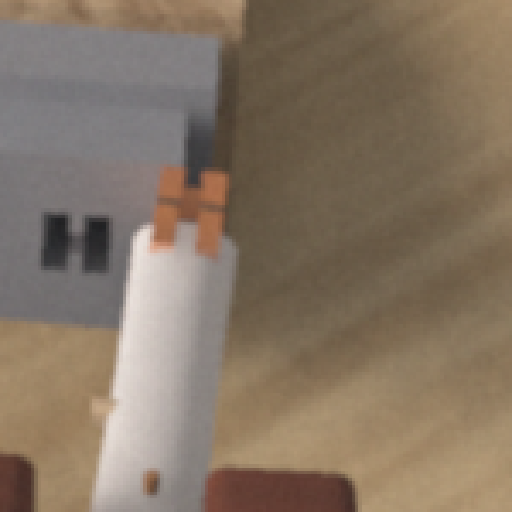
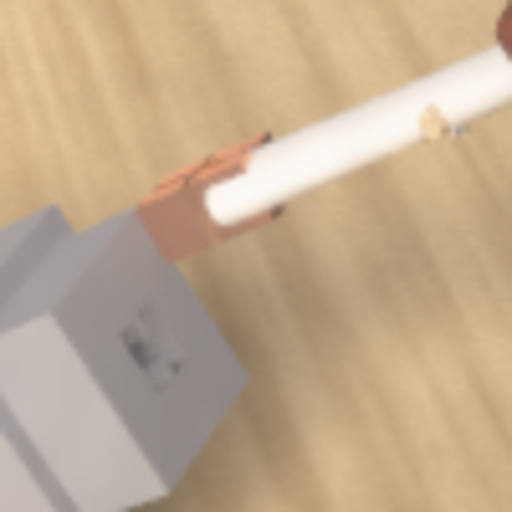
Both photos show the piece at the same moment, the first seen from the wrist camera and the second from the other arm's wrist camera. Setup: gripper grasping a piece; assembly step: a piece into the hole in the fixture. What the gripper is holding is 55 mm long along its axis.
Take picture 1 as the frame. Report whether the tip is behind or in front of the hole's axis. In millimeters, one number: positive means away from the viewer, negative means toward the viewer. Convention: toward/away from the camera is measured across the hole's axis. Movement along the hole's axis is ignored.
-5
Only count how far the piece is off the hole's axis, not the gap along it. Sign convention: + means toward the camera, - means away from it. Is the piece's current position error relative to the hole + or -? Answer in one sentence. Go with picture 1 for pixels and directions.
The error is +.
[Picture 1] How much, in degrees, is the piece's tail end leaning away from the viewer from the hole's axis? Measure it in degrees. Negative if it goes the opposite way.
0
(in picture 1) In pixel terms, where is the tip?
[192, 195]
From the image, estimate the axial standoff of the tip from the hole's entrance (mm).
0 mm
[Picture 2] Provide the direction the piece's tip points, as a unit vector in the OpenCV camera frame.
[-0.64, 0.21, 0.74]
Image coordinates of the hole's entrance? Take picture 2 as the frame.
[153, 347]
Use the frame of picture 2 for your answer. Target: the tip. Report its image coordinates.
[164, 221]
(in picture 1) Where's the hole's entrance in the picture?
[76, 243]
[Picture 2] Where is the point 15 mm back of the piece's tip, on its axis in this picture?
[353, 140]
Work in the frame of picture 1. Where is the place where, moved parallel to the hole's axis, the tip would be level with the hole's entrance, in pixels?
[192, 191]
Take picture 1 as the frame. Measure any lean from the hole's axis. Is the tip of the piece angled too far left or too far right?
Too far right
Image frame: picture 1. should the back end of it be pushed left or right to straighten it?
right
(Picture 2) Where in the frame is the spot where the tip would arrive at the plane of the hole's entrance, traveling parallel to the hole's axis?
[158, 224]
